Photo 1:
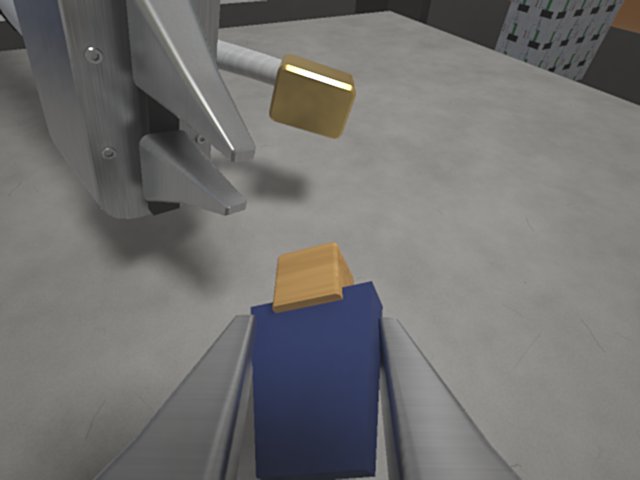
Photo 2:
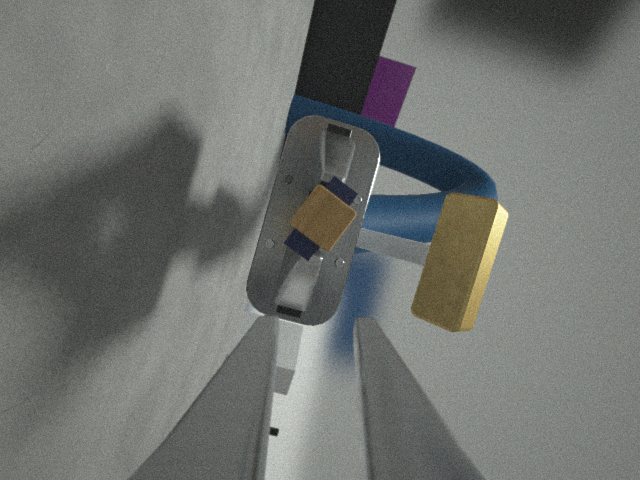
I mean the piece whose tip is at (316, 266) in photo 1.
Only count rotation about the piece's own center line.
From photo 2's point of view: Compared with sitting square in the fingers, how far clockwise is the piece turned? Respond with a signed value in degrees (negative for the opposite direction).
+21
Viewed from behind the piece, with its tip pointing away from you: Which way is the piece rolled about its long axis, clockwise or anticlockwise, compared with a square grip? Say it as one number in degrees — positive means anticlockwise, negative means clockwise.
+21
